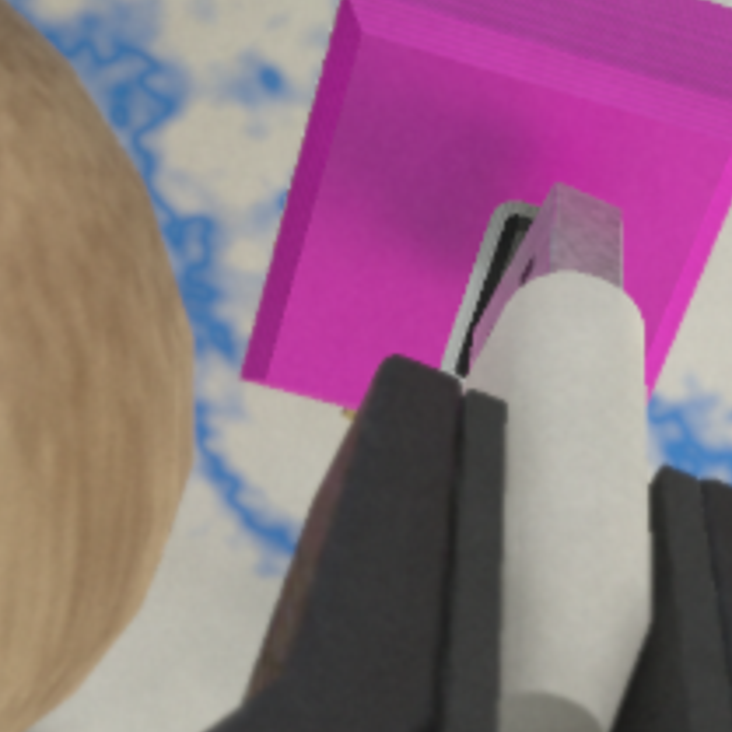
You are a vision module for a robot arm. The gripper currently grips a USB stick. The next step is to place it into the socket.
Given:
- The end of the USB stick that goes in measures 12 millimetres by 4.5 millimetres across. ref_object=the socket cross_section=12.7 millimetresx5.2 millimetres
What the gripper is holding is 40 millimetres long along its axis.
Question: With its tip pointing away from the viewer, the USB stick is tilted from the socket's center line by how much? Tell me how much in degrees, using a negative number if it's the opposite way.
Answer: -1
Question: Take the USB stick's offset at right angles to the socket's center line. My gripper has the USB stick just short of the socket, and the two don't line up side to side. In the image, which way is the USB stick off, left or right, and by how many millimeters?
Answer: Right, 1.7 mm
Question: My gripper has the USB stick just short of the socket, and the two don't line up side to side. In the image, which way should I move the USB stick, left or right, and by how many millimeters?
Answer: Left, 1.7 mm
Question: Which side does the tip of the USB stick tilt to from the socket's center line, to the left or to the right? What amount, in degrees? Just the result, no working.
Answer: Right, 1 degree
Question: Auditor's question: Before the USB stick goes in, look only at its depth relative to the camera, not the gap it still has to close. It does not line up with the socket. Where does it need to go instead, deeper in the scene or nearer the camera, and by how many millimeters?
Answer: Deeper in the scene, 5.0 mm
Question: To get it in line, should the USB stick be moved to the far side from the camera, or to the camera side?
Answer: To the far side from the camera, 5.0 mm.
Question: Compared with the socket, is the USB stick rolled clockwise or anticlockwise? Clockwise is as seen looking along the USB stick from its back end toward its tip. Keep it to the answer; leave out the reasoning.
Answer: Clockwise
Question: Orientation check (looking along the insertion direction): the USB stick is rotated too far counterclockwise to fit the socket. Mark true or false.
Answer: False
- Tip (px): (546, 271)
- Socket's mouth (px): (518, 306)
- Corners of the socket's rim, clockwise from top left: (508, 211), (588, 234), (527, 395), (451, 374)
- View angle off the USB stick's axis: 31 degrees
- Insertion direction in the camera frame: [0.02, -0.51, 0.86]
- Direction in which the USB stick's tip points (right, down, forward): [0.04, -0.53, 0.85]
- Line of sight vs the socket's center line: 31 degrees
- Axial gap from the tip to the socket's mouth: 4.2 mm
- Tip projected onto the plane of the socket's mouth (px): (547, 239)
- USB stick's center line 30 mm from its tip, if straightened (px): (538, 598)
